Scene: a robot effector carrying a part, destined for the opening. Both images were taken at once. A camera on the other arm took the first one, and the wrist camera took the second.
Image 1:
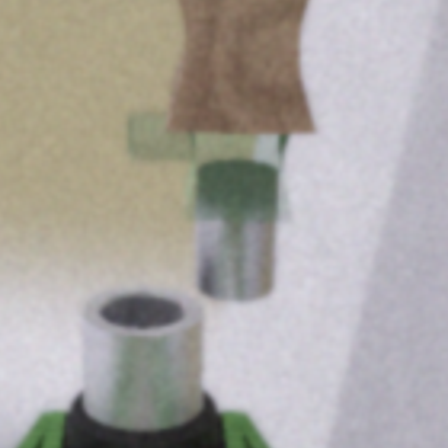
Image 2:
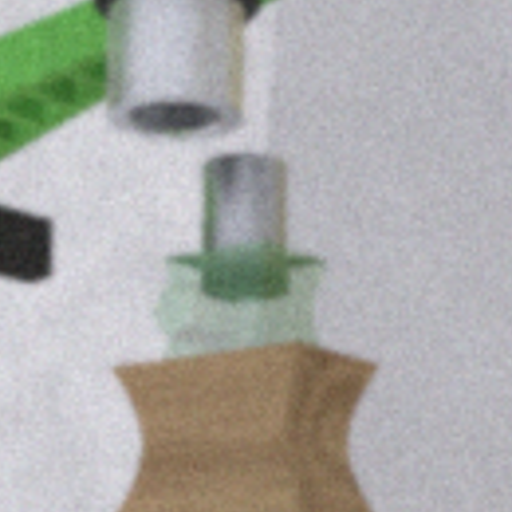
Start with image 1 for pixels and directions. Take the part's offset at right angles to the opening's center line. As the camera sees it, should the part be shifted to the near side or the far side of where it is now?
the near side
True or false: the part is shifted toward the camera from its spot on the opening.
False
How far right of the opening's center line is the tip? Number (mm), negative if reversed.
9
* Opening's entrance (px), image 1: (143, 309)
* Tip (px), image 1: (235, 287)
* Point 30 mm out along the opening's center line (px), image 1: (141, 9)
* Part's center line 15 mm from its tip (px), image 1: (238, 142)
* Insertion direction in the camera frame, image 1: [0.00, 0.95, 0.32]
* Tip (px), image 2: (245, 165)
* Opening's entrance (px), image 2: (175, 118)
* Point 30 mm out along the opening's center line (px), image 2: (170, 456)
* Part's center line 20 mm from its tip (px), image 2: (244, 378)
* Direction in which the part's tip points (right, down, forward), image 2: [0.00, -0.97, 0.24]
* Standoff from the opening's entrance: 2 mm
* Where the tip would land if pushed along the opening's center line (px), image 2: (245, 143)
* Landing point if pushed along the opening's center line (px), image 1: (234, 306)
